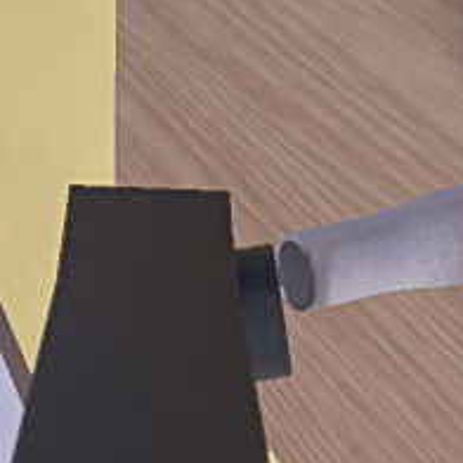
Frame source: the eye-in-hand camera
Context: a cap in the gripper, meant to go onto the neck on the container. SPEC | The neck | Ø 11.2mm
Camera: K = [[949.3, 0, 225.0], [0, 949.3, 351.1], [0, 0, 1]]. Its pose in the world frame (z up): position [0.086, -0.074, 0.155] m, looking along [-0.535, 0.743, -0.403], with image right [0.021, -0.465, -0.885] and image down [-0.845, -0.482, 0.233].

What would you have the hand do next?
Swing the cap's back end 4.9° down in the image and 27.1° towards the camera, pivoting on its leading end. Move the cap 4.5 mm up in the image and 3.6 mm away from the camera. Then push it straight on.

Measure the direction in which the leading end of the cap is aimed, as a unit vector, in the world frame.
[0.17, -0.43, -0.89]

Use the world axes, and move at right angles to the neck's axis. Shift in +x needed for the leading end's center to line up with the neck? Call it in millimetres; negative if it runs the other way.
1.8

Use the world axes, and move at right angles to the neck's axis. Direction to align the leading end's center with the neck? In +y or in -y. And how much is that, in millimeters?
5.5 mm +y

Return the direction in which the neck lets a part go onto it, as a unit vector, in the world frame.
[0.00, 0.00, -1.00]

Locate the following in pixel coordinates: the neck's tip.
(294, 273)

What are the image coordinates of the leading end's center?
(282, 310)

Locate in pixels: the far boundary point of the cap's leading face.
(282, 311)

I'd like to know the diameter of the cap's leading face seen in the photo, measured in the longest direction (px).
135

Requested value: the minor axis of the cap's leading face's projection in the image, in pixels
2

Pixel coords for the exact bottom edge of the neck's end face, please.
(303, 312)

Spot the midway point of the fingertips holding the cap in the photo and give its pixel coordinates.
(147, 284)

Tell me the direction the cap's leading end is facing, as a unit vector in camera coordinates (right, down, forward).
[0.99, -0.15, -0.05]

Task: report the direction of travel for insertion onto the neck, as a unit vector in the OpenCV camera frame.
[0.89, -0.23, 0.40]

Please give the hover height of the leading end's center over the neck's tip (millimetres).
5.0

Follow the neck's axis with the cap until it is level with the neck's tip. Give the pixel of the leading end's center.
(314, 302)
